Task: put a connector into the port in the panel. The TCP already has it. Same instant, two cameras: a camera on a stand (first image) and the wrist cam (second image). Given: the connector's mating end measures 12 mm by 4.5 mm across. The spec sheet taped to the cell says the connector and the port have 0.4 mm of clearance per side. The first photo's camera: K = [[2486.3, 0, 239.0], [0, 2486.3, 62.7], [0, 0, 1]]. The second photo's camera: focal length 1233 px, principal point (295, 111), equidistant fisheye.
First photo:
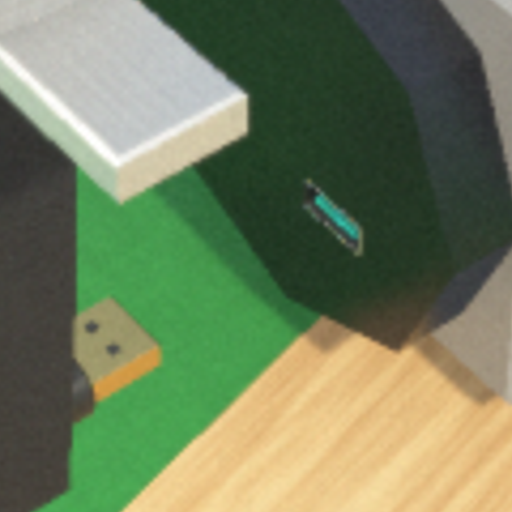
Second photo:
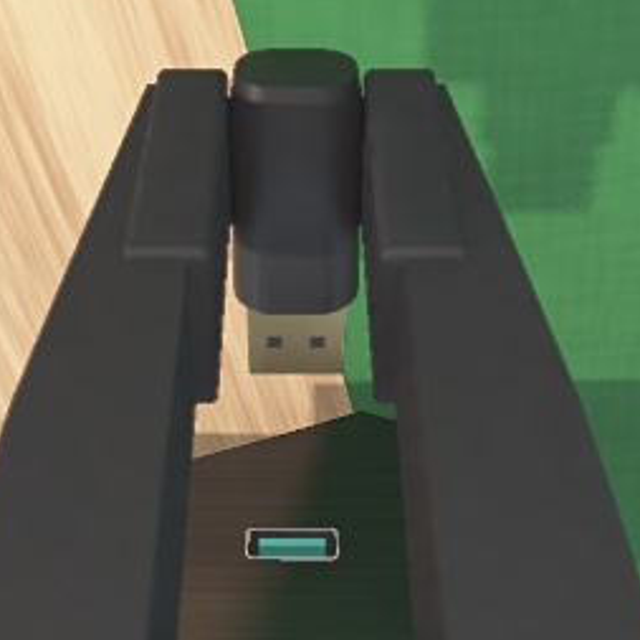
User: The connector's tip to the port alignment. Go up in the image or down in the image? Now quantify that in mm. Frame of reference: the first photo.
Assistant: up, 0.1 mm
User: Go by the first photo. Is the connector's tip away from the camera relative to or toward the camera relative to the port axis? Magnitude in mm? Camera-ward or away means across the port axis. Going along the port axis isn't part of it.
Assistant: away, 0.4 mm
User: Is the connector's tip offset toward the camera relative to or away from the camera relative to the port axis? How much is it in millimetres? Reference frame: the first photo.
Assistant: away, 0.4 mm
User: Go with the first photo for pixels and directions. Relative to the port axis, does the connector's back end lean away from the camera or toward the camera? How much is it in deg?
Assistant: 0°
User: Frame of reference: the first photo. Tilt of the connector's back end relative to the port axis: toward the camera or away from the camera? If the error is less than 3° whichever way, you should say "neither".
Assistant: neither
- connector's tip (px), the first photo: (135, 329)
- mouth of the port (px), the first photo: (332, 216)
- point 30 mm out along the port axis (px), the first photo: (170, 309)
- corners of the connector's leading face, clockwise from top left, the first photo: (110, 294), (160, 344), (161, 365), (112, 315)
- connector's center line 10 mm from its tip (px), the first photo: (78, 363)
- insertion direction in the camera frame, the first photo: [0.80, -0.42, 0.44]
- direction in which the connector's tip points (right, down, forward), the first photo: [0.79, -0.42, 0.44]
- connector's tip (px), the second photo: (295, 363)
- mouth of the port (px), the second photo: (292, 543)
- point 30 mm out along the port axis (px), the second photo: (294, 399)
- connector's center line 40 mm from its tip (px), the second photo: (295, 89)
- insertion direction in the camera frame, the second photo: [-0.01, 0.86, 0.52]
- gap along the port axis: 36.1 mm
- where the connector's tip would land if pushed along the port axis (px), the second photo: (293, 541)
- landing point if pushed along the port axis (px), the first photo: (331, 217)
